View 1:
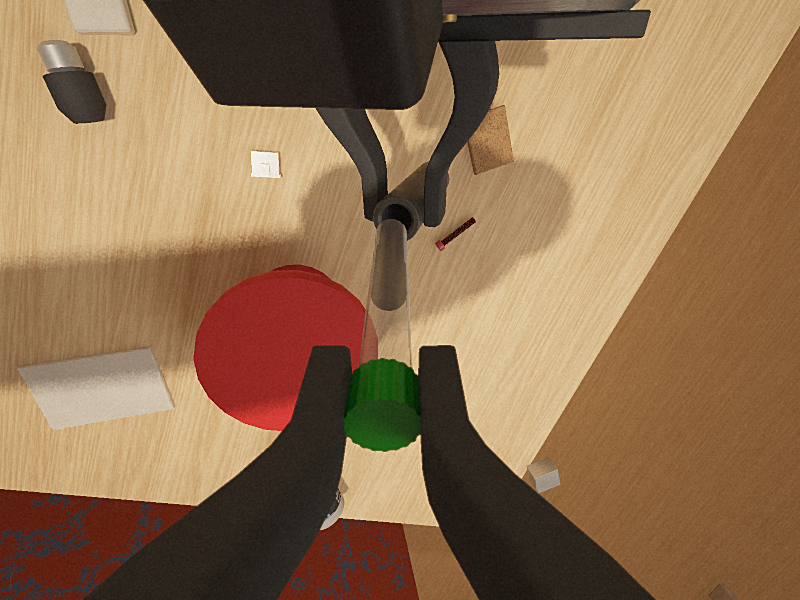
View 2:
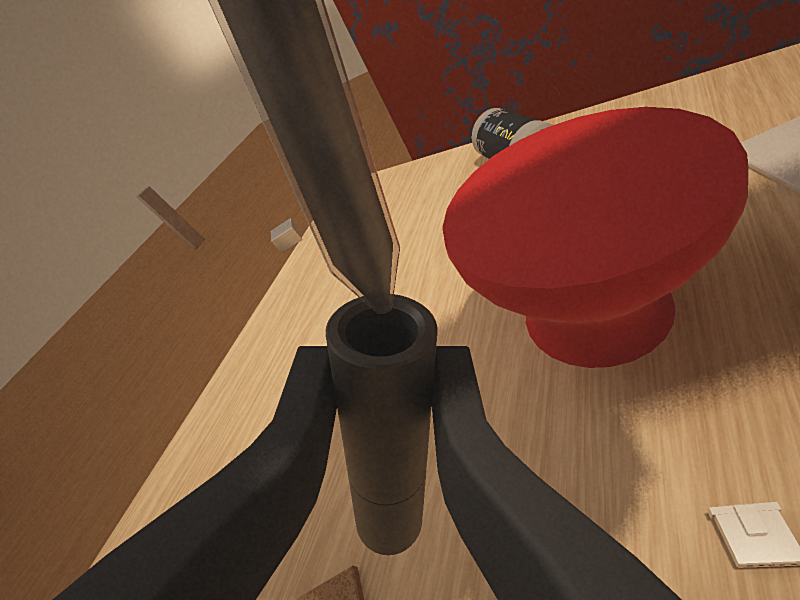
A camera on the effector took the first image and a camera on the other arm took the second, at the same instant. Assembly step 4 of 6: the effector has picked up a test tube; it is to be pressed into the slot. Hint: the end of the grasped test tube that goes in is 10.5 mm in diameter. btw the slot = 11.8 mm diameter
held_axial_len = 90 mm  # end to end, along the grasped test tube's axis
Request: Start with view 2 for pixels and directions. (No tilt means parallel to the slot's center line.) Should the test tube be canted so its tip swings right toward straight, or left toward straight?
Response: Left
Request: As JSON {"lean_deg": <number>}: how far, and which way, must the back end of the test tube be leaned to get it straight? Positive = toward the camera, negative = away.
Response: {"lean_deg": 3}
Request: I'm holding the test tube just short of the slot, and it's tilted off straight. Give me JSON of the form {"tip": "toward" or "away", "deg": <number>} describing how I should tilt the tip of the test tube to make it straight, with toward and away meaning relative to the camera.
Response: {"tip": "away", "deg": 3}
